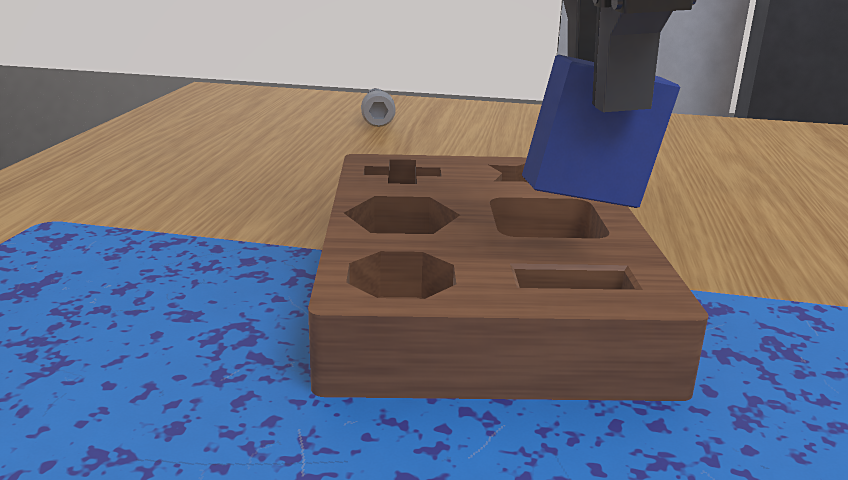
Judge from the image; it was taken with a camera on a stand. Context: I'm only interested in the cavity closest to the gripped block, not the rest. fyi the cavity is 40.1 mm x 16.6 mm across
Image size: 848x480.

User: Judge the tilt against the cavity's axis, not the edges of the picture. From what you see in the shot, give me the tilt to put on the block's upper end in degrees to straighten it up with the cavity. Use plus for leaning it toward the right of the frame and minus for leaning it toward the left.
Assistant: -10°
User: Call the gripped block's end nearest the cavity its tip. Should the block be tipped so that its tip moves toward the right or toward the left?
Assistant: Its tip should move toward the right.
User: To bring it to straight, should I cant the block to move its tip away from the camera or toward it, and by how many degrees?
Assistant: Tip away from the camera, 5°
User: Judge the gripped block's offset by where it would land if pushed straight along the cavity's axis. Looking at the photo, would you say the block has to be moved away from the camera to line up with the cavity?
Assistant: No
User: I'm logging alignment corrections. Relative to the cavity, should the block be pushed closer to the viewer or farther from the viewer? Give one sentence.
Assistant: It should be pushed closer to the viewer.
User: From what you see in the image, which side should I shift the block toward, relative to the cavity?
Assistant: The right
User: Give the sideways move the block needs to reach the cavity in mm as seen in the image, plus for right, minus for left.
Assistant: +1.5 mm
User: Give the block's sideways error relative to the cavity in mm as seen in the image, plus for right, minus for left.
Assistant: -1.5 mm
